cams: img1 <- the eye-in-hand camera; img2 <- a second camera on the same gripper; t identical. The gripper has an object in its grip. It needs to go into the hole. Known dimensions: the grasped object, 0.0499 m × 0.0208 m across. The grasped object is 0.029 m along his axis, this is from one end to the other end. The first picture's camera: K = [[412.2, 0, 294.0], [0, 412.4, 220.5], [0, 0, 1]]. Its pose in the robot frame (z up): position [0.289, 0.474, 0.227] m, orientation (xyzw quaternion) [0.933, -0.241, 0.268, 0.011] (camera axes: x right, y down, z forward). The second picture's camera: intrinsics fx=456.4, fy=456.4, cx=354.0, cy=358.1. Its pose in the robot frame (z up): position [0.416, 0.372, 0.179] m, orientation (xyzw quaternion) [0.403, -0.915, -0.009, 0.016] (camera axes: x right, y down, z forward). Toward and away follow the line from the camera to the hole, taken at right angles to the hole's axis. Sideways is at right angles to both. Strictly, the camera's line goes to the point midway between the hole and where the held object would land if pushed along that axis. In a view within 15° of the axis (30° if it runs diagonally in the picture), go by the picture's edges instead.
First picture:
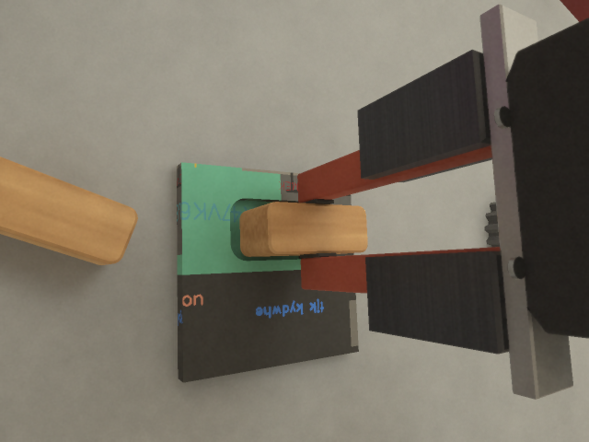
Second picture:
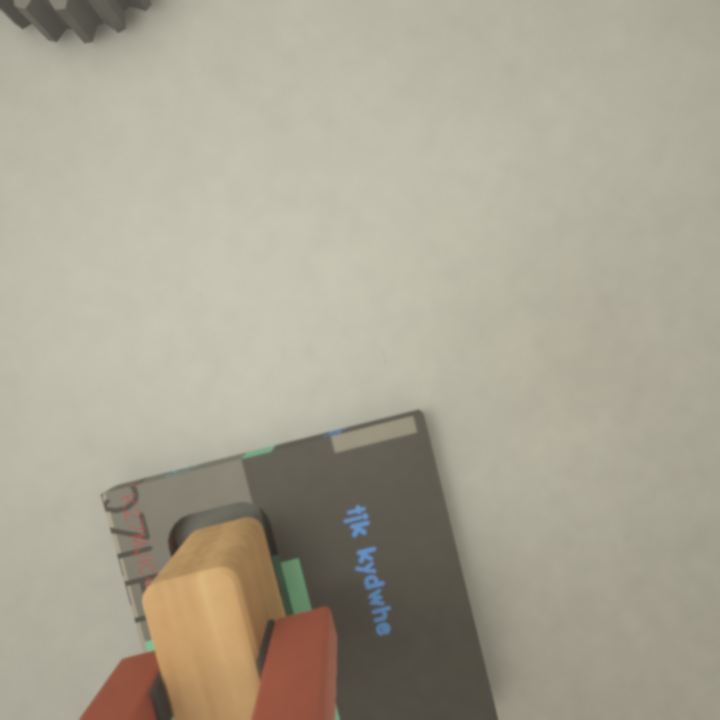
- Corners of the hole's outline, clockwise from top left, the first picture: [229, 197], [334, 203], [336, 258], [230, 261]
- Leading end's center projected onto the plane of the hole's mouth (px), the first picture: [286, 234]

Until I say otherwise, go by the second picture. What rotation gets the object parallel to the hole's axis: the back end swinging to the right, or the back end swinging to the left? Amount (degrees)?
0 degrees
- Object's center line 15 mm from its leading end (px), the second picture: [232, 645]
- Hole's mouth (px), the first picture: [286, 229]

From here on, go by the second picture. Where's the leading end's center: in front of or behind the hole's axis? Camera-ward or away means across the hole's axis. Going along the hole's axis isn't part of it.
In front

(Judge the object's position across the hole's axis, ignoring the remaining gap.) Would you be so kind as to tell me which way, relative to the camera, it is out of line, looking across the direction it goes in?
Toward the camera
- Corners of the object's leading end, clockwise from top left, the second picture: [189, 534], [257, 516], [300, 683], [233, 700]
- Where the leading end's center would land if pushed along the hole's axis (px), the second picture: [246, 607]
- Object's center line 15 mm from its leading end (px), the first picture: [304, 231]

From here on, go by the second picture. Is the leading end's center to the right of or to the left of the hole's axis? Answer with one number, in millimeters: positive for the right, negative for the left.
1.8

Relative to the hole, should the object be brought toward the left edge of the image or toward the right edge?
It should be brought toward the left edge.
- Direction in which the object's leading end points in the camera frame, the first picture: [-0.51, 0.11, 0.86]
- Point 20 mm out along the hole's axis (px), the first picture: [308, 225]
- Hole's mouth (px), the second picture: [238, 608]
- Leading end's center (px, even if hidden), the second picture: [245, 609]

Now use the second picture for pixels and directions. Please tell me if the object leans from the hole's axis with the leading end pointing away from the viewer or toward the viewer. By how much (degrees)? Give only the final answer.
0 degrees
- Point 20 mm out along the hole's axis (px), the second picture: [219, 658]
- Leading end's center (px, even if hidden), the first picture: [287, 234]
